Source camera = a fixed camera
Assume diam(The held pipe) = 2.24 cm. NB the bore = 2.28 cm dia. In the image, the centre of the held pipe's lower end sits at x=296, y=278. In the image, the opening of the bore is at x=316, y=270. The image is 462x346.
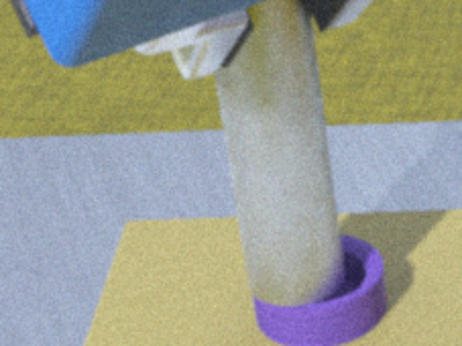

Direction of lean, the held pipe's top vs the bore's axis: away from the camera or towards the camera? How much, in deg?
0.0°

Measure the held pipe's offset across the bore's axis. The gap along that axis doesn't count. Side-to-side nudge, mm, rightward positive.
4.7 mm

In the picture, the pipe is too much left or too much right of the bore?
Too much left
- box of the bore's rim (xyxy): [267, 243, 365, 298]
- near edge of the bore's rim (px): x=320, y=298
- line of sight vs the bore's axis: 56.3°
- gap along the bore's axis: 0.1 mm
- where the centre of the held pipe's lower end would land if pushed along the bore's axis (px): x=296, y=278
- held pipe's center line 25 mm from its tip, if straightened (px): x=283, y=186
